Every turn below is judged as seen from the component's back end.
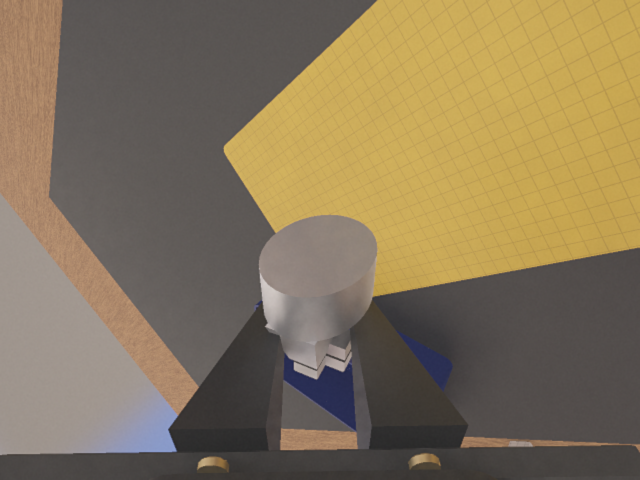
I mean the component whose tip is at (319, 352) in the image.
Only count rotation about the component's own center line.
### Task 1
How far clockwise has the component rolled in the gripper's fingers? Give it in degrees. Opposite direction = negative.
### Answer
+26.3

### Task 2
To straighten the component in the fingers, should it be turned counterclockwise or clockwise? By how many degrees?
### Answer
counterclockwise, 26.3°
